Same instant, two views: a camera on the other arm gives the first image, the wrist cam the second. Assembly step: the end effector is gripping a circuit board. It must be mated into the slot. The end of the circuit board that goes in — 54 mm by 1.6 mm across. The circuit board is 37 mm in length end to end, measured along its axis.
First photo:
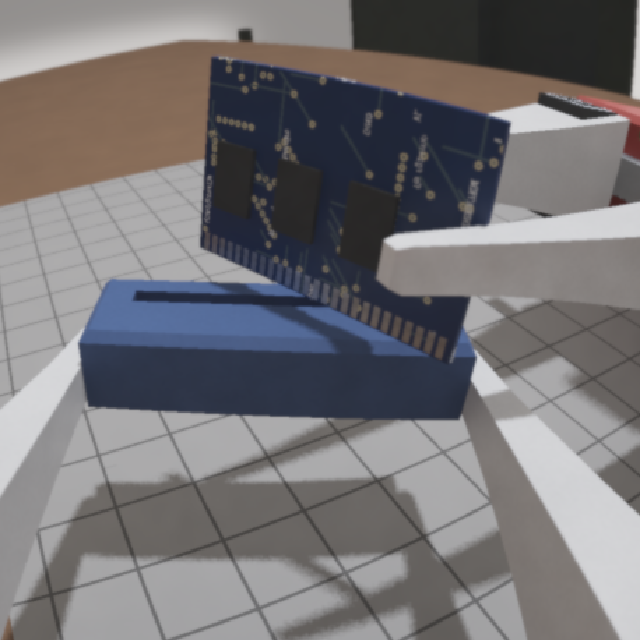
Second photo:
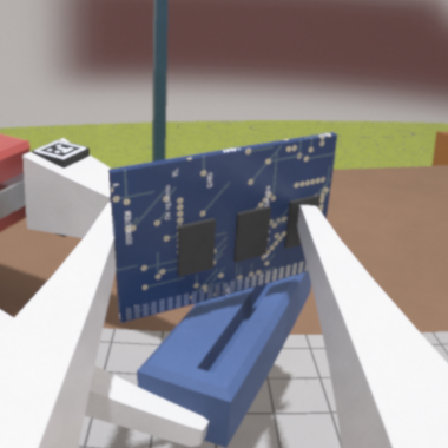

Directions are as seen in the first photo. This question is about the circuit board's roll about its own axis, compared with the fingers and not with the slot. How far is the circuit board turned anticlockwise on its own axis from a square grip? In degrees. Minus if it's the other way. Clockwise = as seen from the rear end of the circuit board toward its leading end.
26

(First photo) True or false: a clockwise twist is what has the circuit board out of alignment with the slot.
True

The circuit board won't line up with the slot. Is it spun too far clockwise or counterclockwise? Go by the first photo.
It's spun 40° too far clockwise.

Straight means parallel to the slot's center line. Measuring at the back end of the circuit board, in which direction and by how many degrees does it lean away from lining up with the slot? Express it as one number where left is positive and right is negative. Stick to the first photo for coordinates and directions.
-4°

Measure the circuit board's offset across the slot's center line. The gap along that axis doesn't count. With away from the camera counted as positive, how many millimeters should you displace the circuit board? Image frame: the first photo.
5 mm

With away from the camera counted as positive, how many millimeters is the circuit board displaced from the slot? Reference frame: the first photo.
-5 mm

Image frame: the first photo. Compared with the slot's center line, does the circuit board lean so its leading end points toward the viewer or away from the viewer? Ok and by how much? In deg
toward, 3°

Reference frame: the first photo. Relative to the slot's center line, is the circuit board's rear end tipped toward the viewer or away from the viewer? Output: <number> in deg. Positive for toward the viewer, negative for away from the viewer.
-3

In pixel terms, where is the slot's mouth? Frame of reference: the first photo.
(286, 300)

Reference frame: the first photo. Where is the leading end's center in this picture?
(312, 297)

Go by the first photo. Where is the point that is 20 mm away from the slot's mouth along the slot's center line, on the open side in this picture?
(291, 197)

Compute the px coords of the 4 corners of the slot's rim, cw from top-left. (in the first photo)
(135, 290), (433, 301), (437, 311), (131, 301)

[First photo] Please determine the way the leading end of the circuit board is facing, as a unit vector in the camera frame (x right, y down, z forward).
[-0.06, 0.87, 0.49]

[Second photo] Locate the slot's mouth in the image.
(251, 303)

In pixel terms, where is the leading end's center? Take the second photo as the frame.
(226, 293)

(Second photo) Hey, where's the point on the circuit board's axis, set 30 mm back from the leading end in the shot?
(233, 180)

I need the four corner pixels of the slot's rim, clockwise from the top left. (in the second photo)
(277, 252), (290, 255), (213, 373), (196, 368)

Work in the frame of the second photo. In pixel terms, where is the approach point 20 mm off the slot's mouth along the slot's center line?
(256, 230)

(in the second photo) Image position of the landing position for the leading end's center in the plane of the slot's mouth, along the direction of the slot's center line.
(225, 306)

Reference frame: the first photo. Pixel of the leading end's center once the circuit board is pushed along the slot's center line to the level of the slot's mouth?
(310, 316)

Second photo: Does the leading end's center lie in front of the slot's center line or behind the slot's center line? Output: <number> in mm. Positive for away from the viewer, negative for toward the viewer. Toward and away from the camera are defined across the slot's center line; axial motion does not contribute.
-2

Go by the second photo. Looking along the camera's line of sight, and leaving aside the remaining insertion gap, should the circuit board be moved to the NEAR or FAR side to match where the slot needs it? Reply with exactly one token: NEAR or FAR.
FAR
